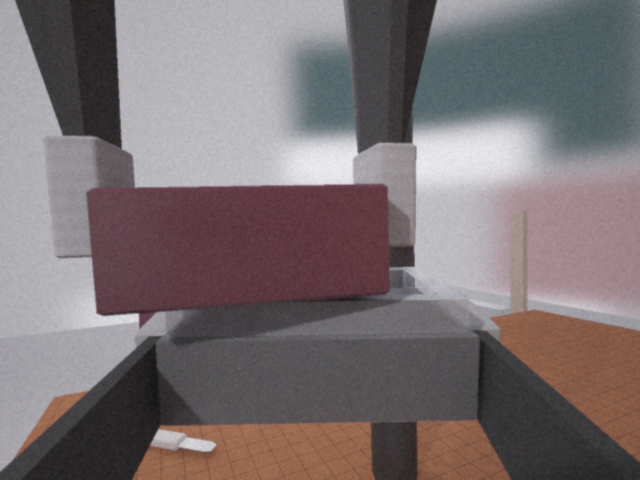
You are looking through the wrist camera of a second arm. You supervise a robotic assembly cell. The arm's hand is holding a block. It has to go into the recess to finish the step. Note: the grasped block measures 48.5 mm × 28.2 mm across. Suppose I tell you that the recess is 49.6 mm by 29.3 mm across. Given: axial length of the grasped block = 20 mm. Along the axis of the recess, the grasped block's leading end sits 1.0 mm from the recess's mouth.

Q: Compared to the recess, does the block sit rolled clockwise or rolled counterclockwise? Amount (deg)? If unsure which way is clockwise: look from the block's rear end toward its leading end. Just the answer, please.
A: Counterclockwise, 10°
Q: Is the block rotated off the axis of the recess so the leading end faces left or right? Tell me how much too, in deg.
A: Right, 1°
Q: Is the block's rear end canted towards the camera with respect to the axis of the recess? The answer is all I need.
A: No
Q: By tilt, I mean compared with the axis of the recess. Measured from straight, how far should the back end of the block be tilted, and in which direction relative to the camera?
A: 2°, toward the camera
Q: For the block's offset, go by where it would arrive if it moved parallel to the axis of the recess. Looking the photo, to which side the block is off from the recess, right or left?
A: Left
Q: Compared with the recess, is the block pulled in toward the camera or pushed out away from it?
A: Pulled in
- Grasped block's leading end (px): (254, 290)
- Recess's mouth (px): (317, 281)
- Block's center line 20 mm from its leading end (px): (249, 193)
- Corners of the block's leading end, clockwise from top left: (103, 316), (152, 286), (346, 273), (385, 294)
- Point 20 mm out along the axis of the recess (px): (315, 199)
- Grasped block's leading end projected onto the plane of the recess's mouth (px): (254, 294)
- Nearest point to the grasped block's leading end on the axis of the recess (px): (317, 277)
